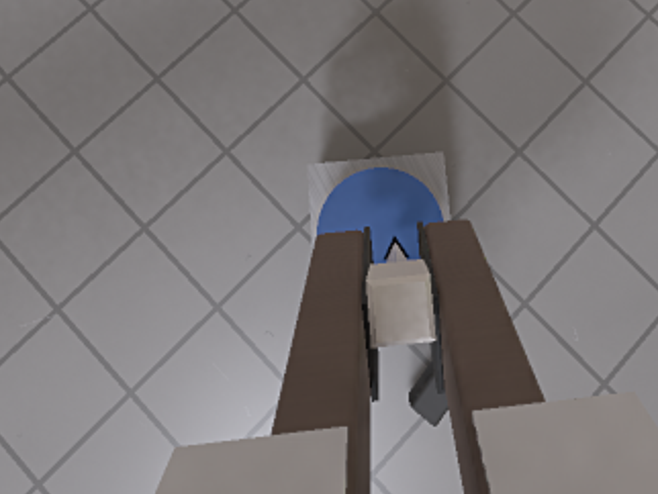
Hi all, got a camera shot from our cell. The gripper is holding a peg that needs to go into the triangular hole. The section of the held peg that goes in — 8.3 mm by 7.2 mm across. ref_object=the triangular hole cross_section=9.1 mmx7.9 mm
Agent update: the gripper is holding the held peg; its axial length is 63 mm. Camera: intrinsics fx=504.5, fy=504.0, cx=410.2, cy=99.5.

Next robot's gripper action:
It's lined up and straight, so slide it straight in.
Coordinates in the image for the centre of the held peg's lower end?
(396, 258)
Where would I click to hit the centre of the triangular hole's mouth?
(395, 251)
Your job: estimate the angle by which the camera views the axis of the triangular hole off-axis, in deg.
7.0°
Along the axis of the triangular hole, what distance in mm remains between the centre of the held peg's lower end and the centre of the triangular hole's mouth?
Can't tell exactly when looking along the axis: about 4 to 22 mm. A look from the side would help.
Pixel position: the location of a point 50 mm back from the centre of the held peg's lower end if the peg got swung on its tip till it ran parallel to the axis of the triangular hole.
(400, 294)
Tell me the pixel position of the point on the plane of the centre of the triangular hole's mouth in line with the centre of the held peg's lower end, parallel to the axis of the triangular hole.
(395, 251)
